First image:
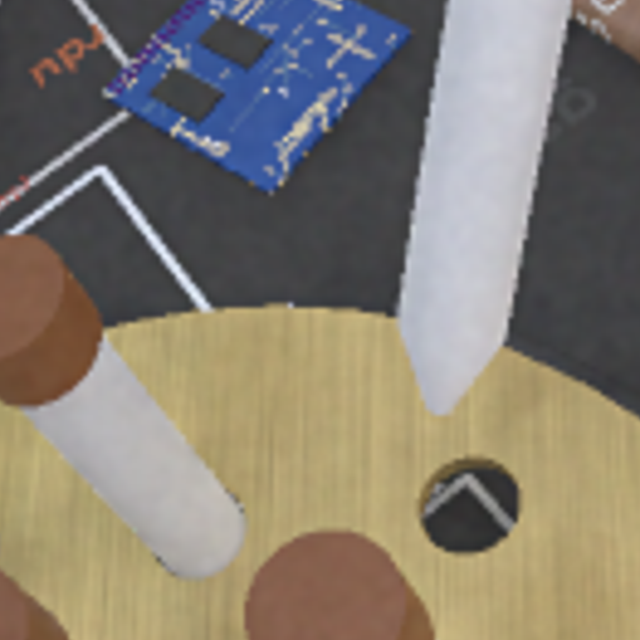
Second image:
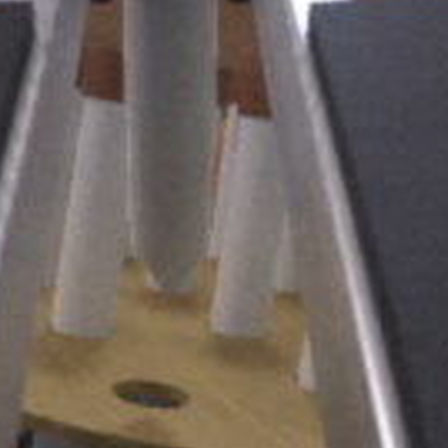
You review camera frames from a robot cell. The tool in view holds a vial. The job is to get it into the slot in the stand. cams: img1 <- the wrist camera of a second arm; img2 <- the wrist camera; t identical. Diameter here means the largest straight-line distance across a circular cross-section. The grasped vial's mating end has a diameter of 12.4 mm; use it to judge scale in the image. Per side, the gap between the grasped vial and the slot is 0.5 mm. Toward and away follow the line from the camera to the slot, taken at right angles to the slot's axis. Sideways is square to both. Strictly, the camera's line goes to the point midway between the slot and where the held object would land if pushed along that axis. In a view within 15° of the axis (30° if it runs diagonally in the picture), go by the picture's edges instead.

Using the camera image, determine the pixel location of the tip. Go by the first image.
(438, 406)
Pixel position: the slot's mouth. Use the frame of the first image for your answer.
(469, 505)
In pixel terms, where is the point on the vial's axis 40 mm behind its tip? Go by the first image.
(492, 95)
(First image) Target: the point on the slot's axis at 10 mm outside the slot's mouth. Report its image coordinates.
(450, 471)
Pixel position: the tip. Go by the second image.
(170, 287)
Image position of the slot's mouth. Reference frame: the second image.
(151, 394)
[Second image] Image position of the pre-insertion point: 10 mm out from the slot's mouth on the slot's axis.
(160, 341)
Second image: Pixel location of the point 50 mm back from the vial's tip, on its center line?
(170, 30)
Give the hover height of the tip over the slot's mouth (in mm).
20.9 mm
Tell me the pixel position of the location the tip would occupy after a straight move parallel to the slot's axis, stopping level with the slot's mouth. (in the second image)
(151, 400)
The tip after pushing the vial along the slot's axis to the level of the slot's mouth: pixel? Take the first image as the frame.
(478, 482)
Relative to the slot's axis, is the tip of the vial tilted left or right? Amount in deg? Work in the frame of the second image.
right, 6°
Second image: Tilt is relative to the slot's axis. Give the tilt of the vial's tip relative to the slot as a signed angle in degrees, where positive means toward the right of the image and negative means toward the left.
+6°
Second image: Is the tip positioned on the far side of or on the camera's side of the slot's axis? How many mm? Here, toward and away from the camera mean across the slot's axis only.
camera's side, 3.2 mm
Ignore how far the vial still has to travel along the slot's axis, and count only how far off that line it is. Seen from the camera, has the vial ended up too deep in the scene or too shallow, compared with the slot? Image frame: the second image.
Too shallow
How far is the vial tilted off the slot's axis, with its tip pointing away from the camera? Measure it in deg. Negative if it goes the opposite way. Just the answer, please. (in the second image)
34
